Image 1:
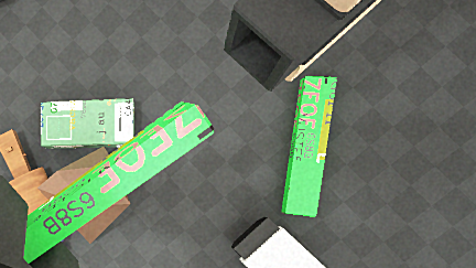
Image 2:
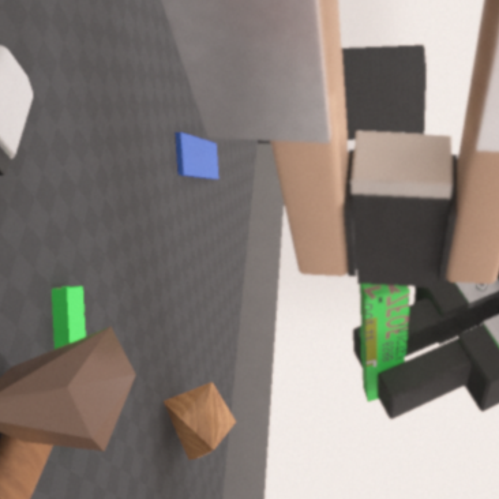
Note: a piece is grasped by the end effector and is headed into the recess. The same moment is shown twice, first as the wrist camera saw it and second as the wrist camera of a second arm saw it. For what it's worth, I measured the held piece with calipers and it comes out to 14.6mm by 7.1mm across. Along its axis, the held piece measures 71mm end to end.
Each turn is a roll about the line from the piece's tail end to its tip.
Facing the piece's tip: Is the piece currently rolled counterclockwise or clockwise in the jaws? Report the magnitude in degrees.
clockwise, 9 degrees
